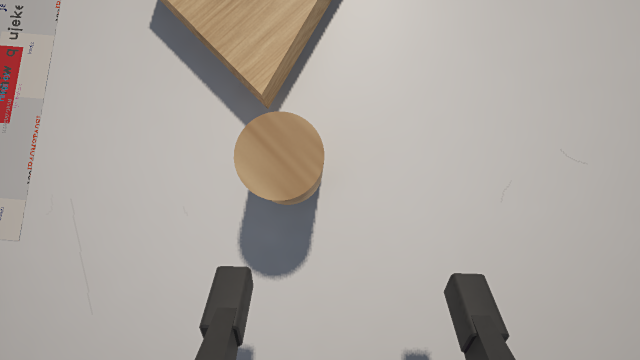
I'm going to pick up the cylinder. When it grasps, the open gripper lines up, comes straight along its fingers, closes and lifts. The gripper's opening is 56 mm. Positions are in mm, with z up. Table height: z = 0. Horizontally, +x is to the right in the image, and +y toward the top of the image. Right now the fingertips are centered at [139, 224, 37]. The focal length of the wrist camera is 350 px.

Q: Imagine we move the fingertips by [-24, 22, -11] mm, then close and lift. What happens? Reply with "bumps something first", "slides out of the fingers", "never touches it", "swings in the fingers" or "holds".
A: slides out of the fingers

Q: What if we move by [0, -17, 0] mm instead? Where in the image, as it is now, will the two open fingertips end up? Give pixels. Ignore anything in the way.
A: [251, 338] and [448, 344]

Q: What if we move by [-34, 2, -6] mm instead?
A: [143, 268] and [326, 273]
